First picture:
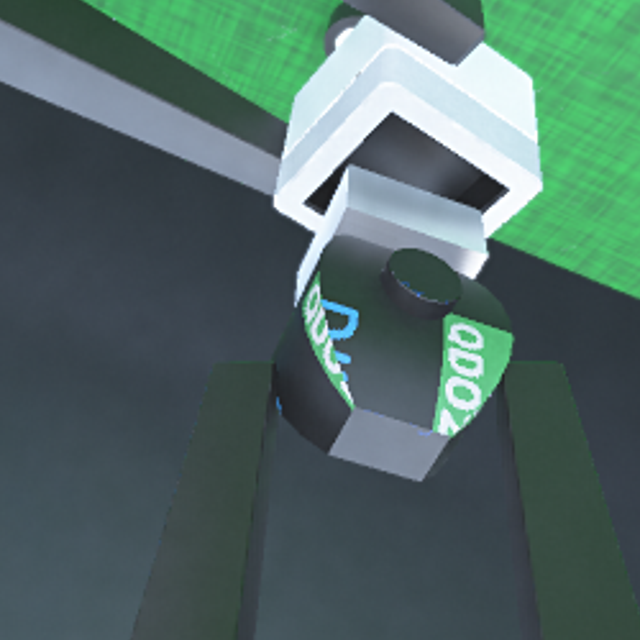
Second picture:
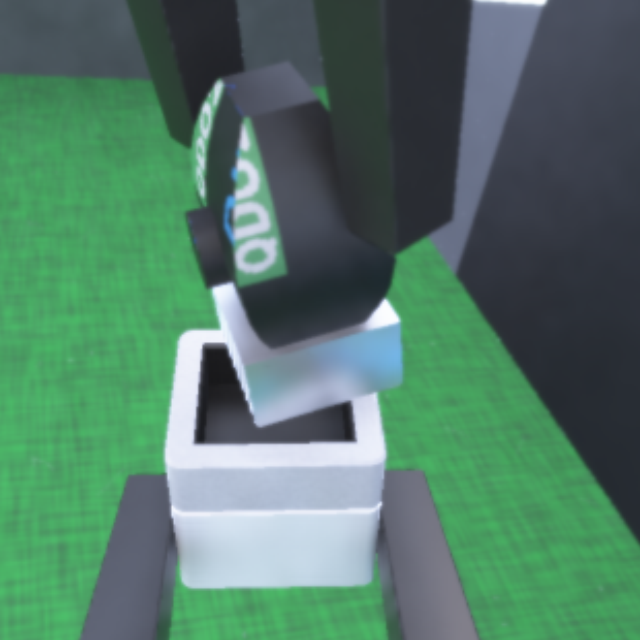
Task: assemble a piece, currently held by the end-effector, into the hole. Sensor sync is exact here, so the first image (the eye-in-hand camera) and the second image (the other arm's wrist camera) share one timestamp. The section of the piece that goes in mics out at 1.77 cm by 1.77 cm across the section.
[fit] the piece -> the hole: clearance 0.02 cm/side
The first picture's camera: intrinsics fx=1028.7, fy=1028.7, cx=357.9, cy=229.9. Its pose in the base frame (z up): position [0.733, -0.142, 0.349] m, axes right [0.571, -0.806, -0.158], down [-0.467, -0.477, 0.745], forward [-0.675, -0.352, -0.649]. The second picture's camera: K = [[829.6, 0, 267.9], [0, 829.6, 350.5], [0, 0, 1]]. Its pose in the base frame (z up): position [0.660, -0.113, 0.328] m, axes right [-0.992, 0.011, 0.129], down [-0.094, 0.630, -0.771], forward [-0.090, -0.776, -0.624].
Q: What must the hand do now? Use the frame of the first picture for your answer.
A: Tilt the piece's back end 3° left and 7° farther from the camera, pivoting on its tip. Turn it 15° clockwise, as seen from its back end. Shift the piece 1.8 mm right and 4.0 mm closer to the camera. Then slide it straight in.

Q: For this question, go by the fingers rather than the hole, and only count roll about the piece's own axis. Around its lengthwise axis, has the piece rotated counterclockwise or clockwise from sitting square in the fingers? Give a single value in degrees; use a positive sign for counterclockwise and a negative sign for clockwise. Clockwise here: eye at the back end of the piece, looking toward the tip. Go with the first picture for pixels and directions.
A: -23
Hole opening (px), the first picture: (405, 196)
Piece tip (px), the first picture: (387, 238)
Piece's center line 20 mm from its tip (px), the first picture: (388, 342)
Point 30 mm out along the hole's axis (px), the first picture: (394, 379)
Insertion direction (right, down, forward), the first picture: [0.07, -0.67, 0.74]
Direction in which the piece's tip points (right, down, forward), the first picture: [0.02, -0.58, 0.82]
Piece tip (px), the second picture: (308, 361)
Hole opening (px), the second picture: (274, 389)
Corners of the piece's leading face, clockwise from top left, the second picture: (227, 340), (350, 305), (398, 386), (260, 427)
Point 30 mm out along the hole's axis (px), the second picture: (270, 170)
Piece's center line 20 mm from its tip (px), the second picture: (287, 224)
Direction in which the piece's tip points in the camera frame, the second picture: [0.14, 0.75, 0.65]
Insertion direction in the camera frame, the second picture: [0.02, 0.78, 0.63]
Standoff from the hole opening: 3.7 mm
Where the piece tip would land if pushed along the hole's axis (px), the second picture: (308, 384)
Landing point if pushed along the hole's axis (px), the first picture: (389, 219)
